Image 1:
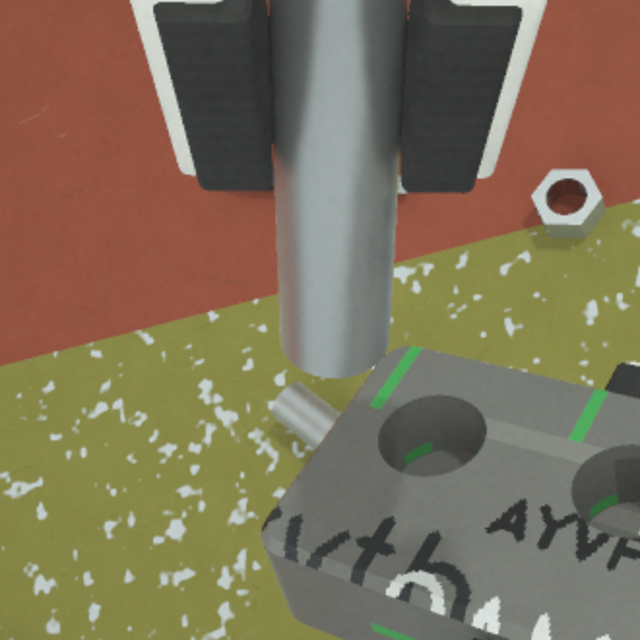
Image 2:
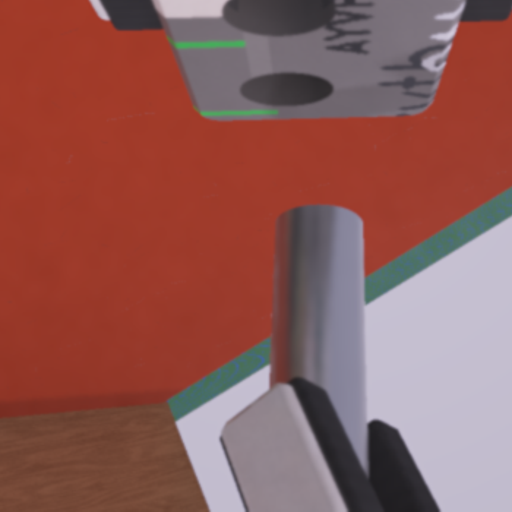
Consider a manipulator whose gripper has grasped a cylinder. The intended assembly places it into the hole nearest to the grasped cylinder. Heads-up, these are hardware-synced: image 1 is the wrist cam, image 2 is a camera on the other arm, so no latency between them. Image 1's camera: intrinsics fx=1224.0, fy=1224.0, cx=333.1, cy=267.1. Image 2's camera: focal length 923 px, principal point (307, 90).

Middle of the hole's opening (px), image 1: (431, 434)
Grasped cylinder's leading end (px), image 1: (334, 336)
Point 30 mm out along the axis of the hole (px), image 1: (389, 262)
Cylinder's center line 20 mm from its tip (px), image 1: (336, 216)
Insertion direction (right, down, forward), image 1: [0.22, 0.77, 0.61]
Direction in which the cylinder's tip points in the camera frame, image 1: [-0.01, 0.72, 0.69]
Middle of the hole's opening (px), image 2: (286, 90)
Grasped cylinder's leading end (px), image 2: (318, 225)
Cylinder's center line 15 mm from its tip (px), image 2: (318, 317)
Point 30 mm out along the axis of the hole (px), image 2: (289, 283)
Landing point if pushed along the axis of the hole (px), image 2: (315, 106)
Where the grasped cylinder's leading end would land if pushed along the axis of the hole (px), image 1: (366, 444)
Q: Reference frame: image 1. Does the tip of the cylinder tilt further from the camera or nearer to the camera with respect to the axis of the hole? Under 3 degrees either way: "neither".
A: Further
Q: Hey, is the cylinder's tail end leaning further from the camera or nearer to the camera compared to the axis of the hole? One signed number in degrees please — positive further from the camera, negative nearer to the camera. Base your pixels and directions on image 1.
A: -8
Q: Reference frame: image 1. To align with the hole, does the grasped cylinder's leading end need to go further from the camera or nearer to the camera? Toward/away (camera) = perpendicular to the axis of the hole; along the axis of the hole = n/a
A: Nearer
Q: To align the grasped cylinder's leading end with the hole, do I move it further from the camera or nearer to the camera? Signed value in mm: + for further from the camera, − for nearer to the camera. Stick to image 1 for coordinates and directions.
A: -1
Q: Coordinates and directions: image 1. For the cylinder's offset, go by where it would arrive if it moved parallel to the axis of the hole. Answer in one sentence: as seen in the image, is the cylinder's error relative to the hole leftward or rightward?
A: Its error is leftward.
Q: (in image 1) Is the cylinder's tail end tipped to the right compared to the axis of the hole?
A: Yes
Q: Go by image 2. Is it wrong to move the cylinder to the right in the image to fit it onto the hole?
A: Yes
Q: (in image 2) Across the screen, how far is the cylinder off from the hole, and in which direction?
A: 5 mm to the right
